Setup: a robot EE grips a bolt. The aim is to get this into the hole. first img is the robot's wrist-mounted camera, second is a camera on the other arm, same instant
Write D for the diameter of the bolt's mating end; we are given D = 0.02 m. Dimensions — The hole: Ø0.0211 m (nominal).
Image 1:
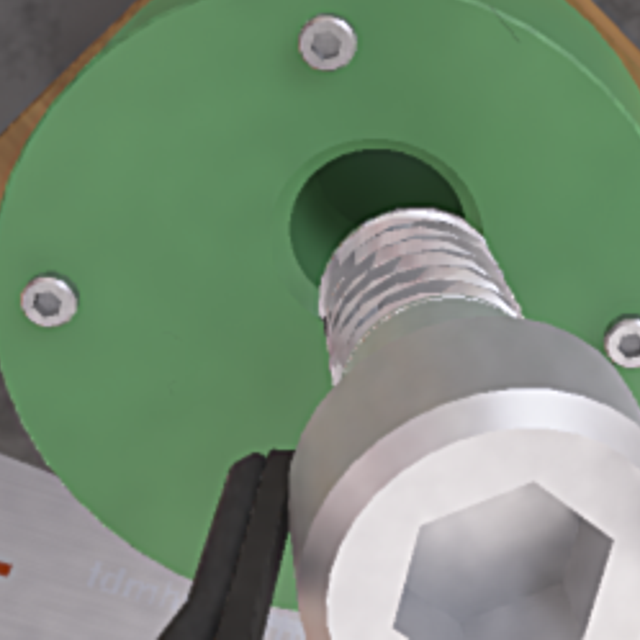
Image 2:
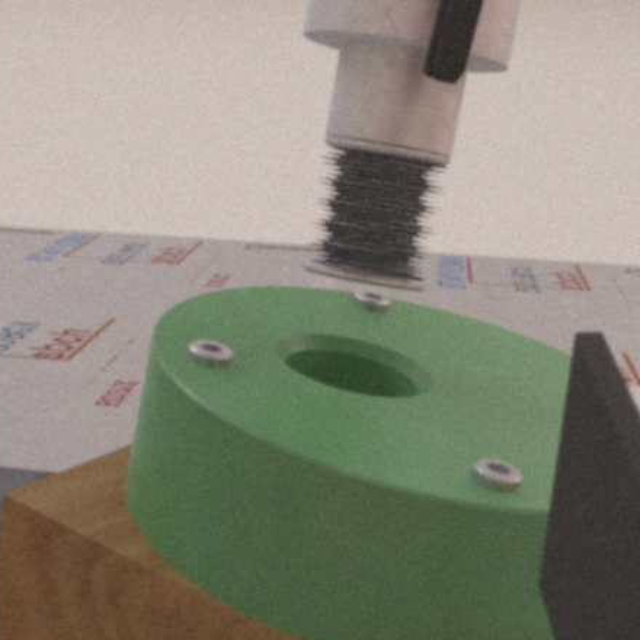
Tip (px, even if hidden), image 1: (408, 287)
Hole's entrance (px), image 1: (376, 238)
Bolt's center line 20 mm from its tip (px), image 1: (441, 387)
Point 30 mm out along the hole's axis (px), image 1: (347, 373)
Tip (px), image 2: (363, 280)
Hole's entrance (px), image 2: (354, 364)
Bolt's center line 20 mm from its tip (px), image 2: (387, 149)
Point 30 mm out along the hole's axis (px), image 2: (401, 174)
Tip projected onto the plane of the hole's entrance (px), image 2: (346, 353)
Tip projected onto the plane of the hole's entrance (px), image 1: (415, 239)
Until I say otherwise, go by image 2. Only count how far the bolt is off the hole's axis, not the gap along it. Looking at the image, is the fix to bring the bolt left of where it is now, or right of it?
The fix is to bring it right.
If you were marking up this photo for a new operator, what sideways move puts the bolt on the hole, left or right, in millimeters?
Right, 1.7 mm
